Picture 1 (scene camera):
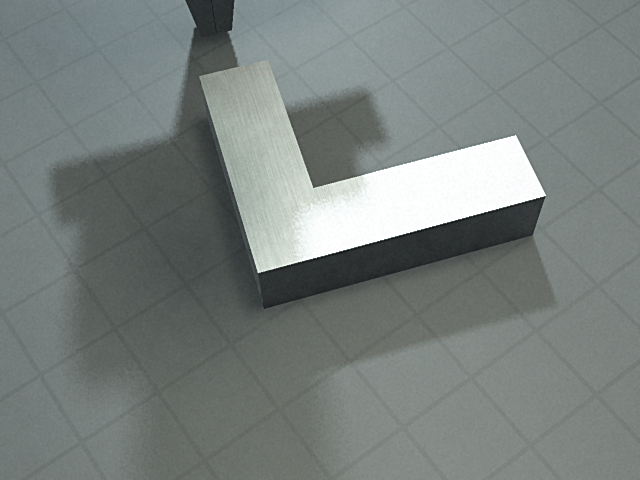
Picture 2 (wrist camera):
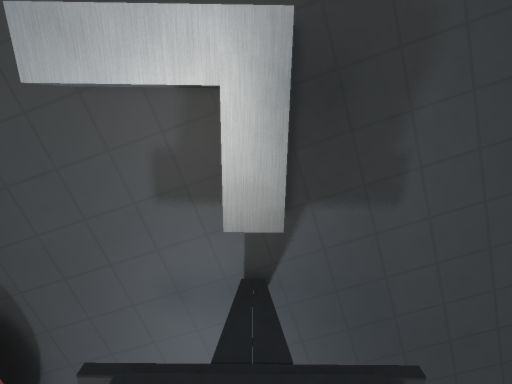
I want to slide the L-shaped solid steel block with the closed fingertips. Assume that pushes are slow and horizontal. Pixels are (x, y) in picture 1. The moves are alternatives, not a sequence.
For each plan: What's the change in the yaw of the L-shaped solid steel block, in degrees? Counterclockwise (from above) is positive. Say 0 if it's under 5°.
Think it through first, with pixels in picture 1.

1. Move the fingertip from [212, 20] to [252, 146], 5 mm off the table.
Center of mass: [338, 194]
Looking along the push, its line passes 24 mm right of the center of mass.
Pushing on the right turns it counterclockwise.
Answer: 7

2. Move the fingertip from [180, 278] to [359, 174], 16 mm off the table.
Center of mass: [338, 194]
Looking along the push, its line passes 2 mm left of the center of mass.
That leaves almost no lever to turn it.
Answer: 0
